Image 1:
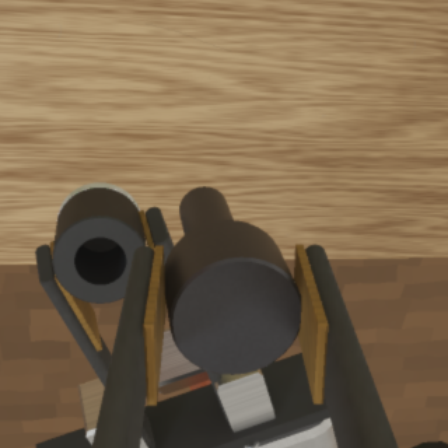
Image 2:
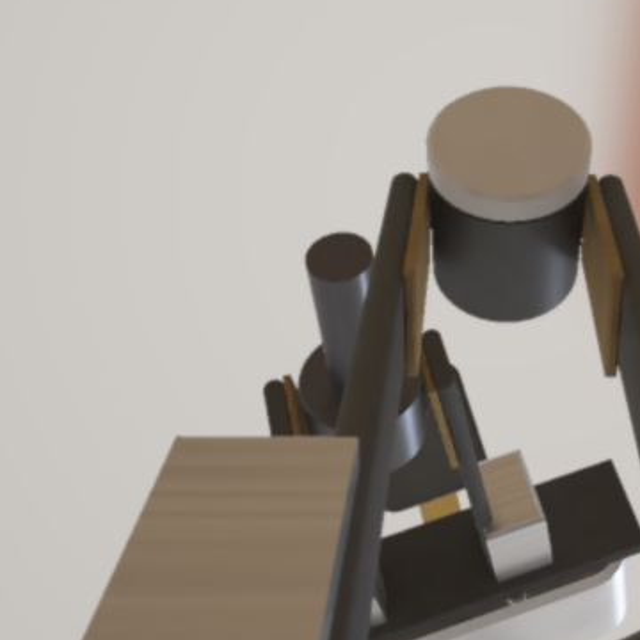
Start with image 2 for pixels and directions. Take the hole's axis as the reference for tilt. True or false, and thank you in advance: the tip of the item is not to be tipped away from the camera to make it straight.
True
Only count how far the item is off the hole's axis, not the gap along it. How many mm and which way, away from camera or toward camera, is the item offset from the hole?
8.1 mm away from the camera.
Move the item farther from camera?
No
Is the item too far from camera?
Yes
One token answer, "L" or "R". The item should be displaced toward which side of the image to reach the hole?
R
